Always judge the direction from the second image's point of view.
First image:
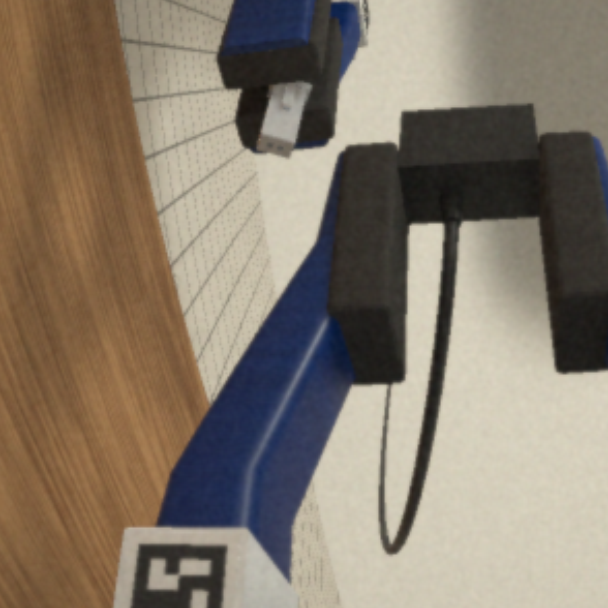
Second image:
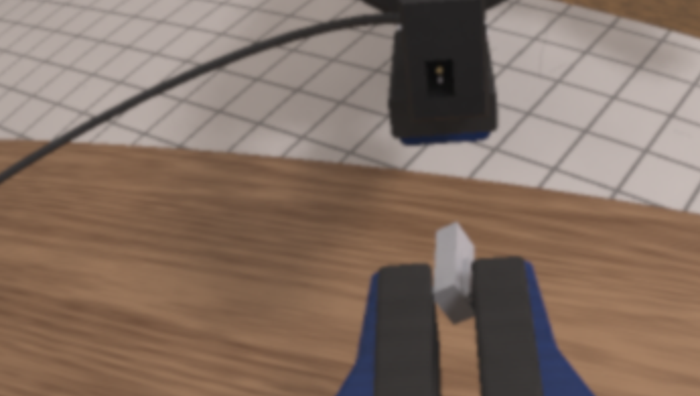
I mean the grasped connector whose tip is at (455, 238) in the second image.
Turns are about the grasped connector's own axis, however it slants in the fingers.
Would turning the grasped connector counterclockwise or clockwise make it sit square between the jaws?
Clockwise
